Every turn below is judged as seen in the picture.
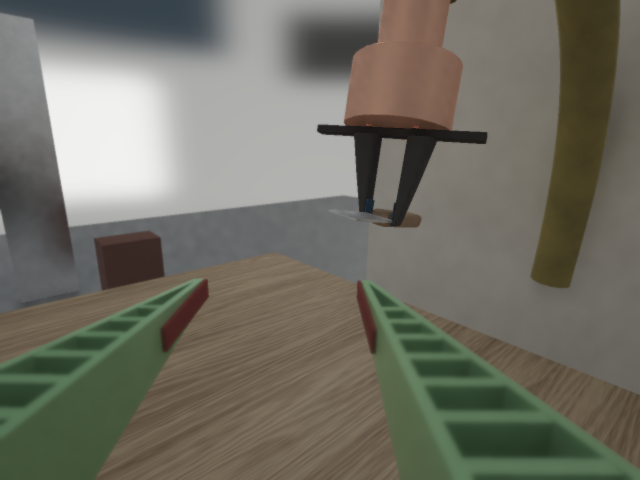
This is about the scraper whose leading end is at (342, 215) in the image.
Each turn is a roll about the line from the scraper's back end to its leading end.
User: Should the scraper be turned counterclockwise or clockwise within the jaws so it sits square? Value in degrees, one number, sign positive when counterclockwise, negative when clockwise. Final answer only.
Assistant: 7
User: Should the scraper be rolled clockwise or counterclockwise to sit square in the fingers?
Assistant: Counterclockwise
